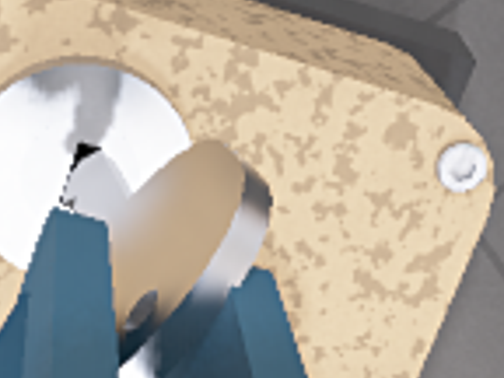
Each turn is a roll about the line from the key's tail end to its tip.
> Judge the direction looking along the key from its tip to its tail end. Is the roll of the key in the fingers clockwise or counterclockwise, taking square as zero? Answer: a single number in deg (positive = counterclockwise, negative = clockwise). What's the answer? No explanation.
22

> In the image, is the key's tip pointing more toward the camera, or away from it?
away

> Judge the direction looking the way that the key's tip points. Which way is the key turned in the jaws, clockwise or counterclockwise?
clockwise
